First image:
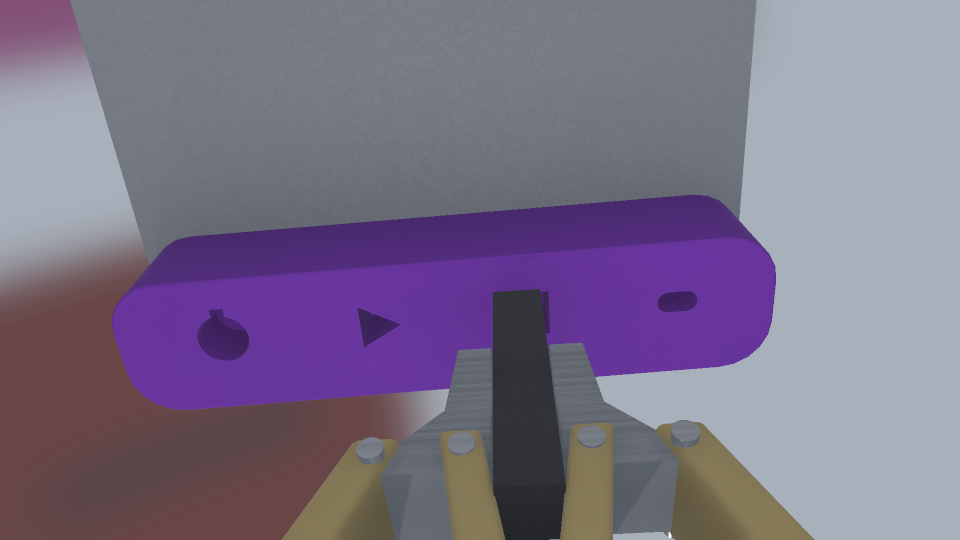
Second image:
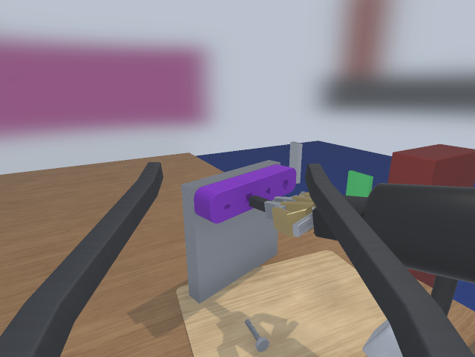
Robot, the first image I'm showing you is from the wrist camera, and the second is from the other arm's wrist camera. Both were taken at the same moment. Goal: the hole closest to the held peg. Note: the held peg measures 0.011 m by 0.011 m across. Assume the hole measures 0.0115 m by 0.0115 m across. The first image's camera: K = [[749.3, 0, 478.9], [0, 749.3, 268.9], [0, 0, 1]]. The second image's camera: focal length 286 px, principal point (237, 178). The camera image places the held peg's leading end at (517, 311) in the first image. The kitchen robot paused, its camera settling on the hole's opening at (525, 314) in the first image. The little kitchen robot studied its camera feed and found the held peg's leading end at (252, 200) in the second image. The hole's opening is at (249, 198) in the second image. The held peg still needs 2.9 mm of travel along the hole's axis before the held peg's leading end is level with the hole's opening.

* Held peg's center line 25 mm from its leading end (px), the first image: (521, 368)
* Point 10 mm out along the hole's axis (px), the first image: (529, 335)
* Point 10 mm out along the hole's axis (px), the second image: (255, 200)
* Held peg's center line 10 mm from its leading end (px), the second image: (258, 202)
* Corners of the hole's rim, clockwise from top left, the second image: (245, 195), (252, 192), (252, 201), (245, 204)
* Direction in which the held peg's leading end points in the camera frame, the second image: [-0.73, -0.22, 0.64]
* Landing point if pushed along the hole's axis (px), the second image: (250, 199)
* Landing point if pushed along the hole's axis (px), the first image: (516, 305)
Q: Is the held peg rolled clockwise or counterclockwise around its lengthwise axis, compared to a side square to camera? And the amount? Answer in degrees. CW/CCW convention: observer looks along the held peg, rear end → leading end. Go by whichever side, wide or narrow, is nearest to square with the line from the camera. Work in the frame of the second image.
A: Unclear from this view: probably between 20° counterclockwise and 60° counterclockwise. I'd look again from closer, or from another side.
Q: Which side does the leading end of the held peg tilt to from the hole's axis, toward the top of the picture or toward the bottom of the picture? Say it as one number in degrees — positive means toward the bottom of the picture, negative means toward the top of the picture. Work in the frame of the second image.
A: 0
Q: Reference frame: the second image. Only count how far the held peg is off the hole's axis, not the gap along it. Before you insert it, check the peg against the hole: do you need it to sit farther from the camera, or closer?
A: Closer
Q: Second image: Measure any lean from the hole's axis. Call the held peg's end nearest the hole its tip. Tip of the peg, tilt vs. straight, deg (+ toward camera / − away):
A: 3°
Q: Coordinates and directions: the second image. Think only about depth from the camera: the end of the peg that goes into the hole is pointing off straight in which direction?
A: Toward the camera
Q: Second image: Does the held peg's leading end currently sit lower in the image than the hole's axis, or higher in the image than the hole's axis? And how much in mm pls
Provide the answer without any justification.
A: 1 mm lower
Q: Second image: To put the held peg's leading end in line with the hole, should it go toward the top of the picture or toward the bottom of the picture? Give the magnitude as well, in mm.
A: 1 mm up
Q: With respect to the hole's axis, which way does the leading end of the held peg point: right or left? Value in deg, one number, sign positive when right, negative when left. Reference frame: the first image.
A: +2
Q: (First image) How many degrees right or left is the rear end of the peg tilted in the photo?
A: 2° left.
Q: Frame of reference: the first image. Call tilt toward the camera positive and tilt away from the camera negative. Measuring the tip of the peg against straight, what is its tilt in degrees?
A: -2°
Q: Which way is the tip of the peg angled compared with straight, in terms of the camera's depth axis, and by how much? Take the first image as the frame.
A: Away from the camera, 2°
